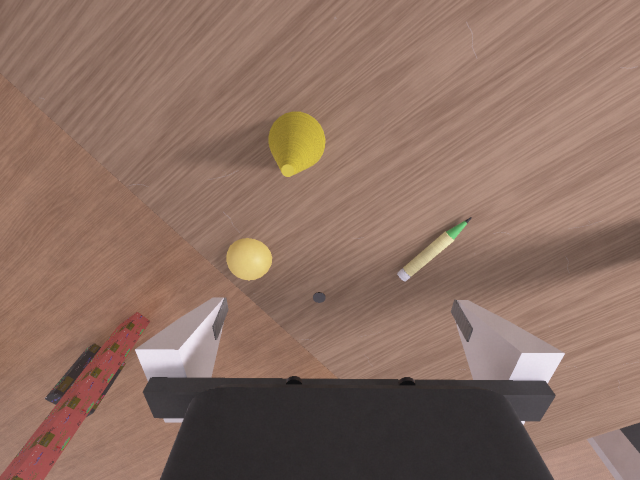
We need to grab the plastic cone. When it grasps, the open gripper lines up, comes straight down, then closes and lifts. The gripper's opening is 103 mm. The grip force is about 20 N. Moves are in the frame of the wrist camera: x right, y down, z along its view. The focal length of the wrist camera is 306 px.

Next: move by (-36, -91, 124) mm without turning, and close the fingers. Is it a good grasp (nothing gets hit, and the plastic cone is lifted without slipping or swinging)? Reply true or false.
true

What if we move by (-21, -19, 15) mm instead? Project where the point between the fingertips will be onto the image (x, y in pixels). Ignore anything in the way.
(296, 261)

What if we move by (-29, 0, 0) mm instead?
(277, 304)

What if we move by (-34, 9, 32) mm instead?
(275, 308)

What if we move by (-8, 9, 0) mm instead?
(322, 323)
